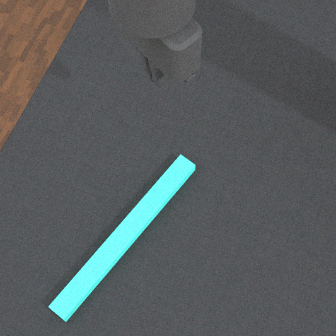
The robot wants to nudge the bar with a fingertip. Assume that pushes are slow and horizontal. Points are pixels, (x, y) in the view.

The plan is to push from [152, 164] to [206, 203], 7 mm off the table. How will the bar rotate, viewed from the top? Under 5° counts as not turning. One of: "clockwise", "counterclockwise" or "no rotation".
clockwise
